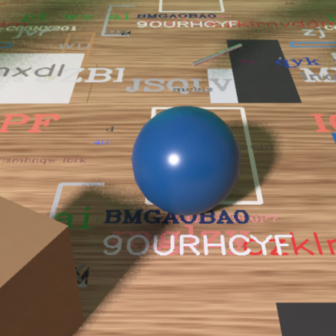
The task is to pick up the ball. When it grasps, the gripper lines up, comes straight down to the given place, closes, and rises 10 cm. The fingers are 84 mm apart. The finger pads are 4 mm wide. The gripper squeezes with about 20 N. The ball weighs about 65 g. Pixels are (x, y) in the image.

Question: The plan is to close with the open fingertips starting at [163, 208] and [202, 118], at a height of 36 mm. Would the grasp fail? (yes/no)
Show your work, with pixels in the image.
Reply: Way in: clear.
The fingers overlap it by 23 mm from their tips.
Width at the pads: 57 mm
Once gripped, the pads press on it about 10° from head-on.
Weight: about 65 g
Center of mass: [186, 160], 1 mm horizontally from the middle of where it's gripped
The pads can hold that.
Answer: no
